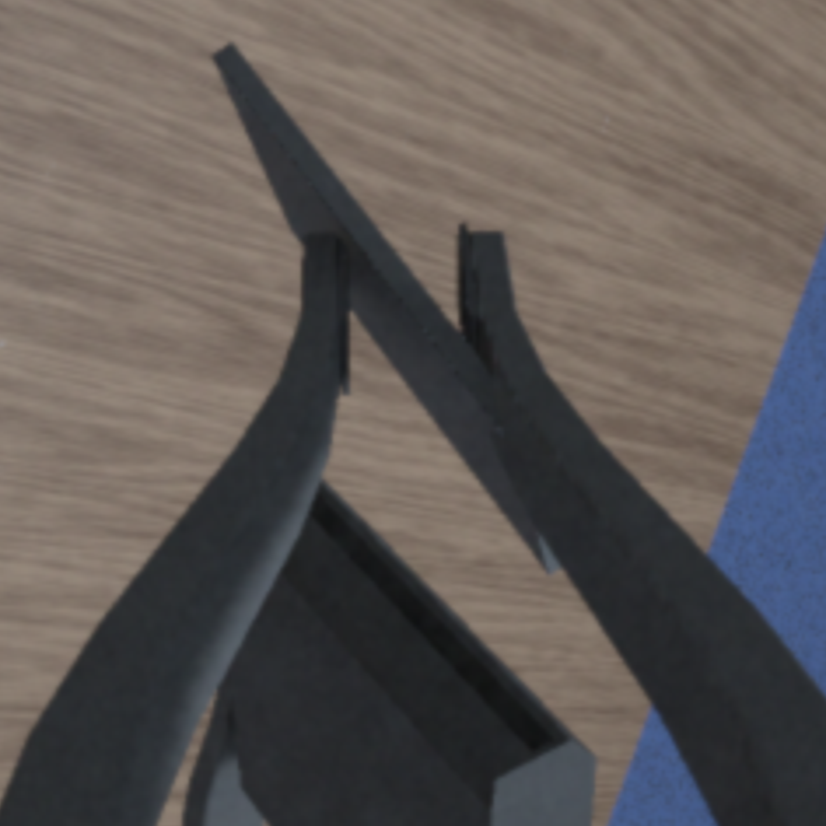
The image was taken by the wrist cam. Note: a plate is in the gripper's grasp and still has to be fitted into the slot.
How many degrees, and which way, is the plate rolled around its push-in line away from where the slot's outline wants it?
1.9° clockwise.
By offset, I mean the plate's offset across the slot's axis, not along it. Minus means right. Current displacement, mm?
-1.6 mm
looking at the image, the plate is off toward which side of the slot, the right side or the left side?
the right side
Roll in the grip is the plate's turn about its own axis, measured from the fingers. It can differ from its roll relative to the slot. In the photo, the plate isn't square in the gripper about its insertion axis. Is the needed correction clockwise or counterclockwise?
Clockwise
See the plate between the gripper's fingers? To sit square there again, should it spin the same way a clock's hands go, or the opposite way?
It should spin the same way as a clock's hands, by 32.4°.
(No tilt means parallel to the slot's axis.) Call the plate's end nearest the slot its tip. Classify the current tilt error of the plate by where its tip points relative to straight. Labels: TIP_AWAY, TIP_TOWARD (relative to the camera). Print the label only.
TIP_AWAY
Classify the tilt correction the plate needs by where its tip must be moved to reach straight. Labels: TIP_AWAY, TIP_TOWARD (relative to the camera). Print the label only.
TIP_TOWARD
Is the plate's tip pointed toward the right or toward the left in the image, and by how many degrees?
Toward the right, 8.3°
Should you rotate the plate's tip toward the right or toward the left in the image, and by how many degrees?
Toward the left, 8.3°
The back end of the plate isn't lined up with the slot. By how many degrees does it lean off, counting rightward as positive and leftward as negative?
-8.3°
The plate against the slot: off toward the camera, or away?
away
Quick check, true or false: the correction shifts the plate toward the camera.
True
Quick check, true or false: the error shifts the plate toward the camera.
False
